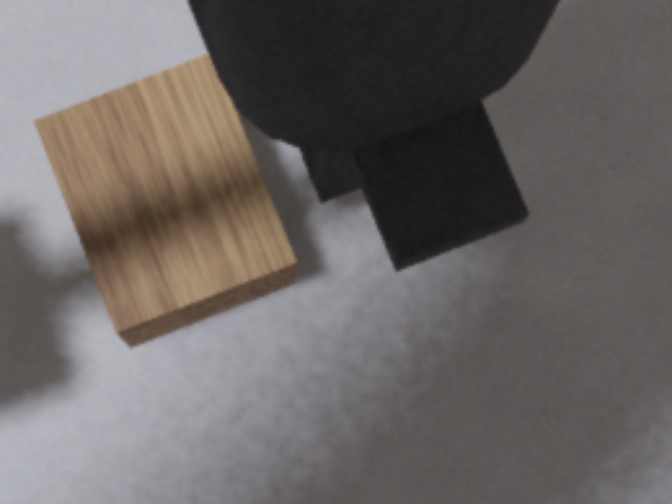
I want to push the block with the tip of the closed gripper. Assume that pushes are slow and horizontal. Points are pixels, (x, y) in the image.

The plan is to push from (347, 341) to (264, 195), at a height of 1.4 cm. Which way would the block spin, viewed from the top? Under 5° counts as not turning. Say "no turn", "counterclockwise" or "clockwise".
counterclockwise
